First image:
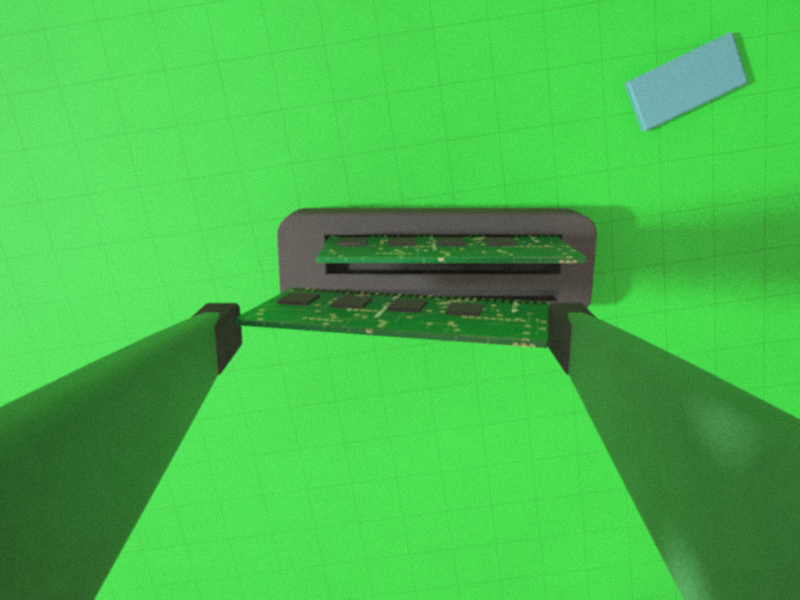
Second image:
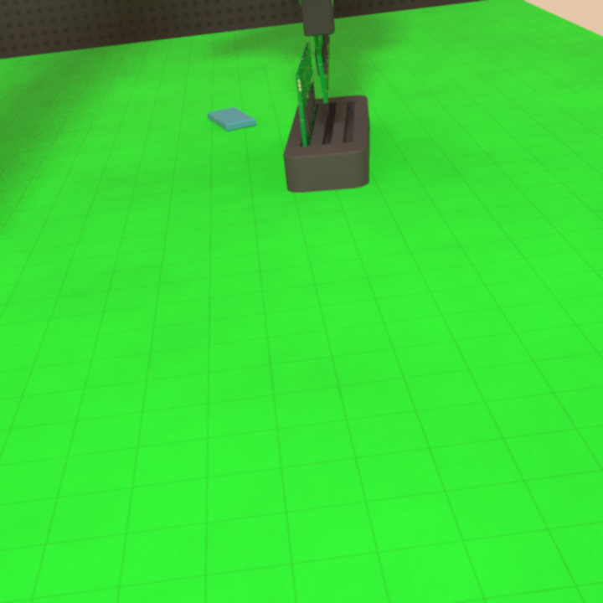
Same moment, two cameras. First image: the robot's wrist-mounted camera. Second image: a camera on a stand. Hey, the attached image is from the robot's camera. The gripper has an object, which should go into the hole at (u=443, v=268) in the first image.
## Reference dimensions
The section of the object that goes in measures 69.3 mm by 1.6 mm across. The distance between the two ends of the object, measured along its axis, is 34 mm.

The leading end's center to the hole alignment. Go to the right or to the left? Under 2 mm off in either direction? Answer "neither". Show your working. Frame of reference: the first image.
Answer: Leading end at (414, 296), hole at (443, 268)
Gap along the axis ≈ 26.0 mm
Pushed straight in, it lands at (412, 274)
Its miss has a component of 30.9 px to the left
Scale that way ≈ 3.29 px/mm
Offset = 30.9 / 3.29 = 9.4 mm
So: right

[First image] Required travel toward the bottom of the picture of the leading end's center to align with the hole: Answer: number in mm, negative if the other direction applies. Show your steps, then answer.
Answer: Leading end at (414, 296), hole at (443, 268)
Gap along the axis ≈ 26.0 mm
Pushed straight in, it lands at (412, 274)
Its miss has a component of 6.0 px toward the bottom of the picture
Scale that way ≈ 3.21 px/mm
Offset = 6.0 / 3.21 = 1.9 mm
So: -1.9

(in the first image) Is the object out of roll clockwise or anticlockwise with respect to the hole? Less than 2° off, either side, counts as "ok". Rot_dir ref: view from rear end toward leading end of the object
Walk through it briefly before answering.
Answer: Across its leading end, its midline runs from (296, 290) to (542, 304)
Matched to the hole, that would run from (296, 290) to (542, 304)
So it's rolled about 0°
So: ok

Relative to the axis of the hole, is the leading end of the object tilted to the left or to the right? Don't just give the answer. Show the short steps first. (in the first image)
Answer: Leading end at (414, 296)
30 mm back along its center line: (385, 327)
If it were straight, that would be at (417, 332)
The difference has a component of 31.5 px to the left
At about 4.56 px/mm, that's 31.5 / 4.56 = 6.9 mm
Its rear end leans asin(6.9 / 30) = 13° that way, so its leading end points to the right
So: right

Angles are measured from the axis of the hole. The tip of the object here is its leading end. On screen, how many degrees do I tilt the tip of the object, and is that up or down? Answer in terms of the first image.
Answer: 2°, up

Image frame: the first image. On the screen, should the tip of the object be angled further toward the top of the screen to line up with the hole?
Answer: Yes
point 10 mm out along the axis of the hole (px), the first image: (445, 276)
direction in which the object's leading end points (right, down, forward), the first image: [0.23, -0.23, 0.95]
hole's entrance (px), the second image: (329, 121)
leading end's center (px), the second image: (327, 65)
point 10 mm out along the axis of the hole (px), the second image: (327, 98)
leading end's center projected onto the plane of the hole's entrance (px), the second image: (333, 126)
